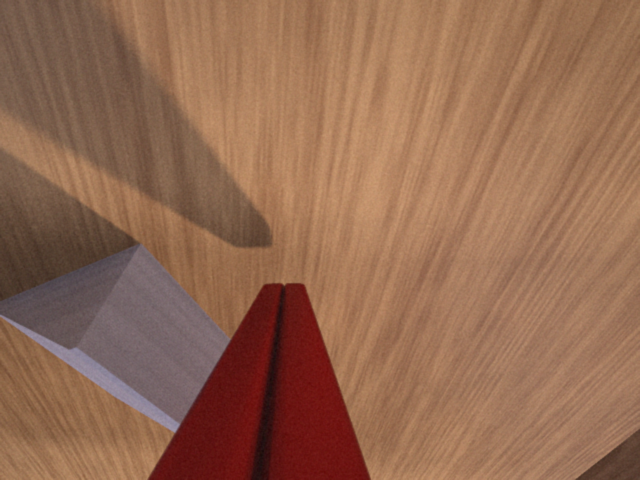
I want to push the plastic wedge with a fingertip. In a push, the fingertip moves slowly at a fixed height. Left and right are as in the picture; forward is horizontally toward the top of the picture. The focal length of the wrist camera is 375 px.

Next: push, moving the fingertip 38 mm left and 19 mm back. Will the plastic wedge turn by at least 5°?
No
